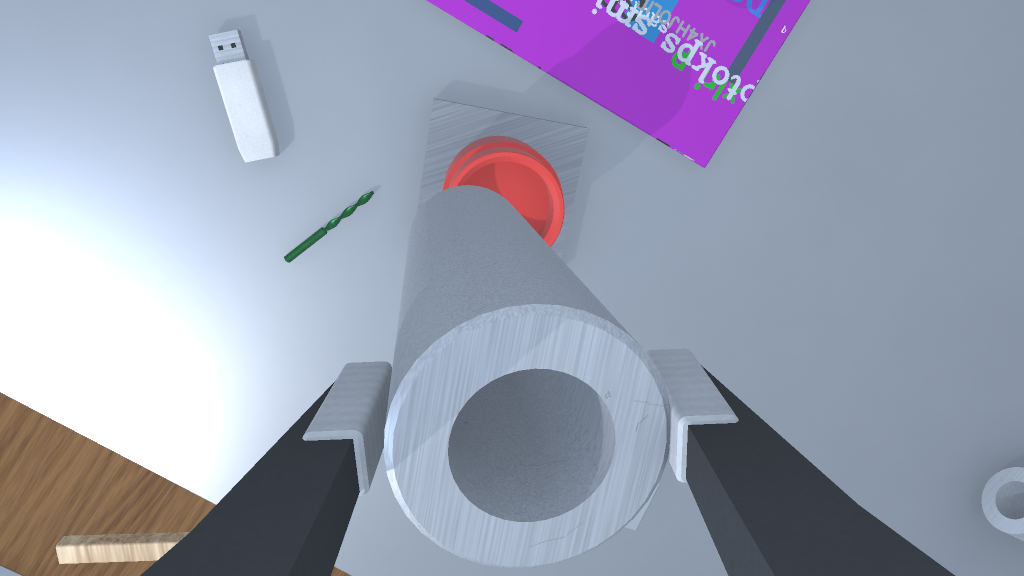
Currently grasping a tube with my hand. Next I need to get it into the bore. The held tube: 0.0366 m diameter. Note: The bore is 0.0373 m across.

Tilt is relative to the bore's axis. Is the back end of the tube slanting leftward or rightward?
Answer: It slants rightward.
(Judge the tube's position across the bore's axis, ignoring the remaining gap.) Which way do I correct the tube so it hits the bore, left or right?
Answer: right
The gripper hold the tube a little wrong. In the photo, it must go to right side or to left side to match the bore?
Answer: Right side
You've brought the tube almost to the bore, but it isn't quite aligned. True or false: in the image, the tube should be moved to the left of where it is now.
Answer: False
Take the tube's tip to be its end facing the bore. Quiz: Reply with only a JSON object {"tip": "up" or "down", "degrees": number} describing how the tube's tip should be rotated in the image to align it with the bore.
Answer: {"tip": "up", "degrees": 2.1}
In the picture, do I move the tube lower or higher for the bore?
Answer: Move it higher in the picture.
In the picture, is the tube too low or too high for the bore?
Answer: It's too low in the picture.
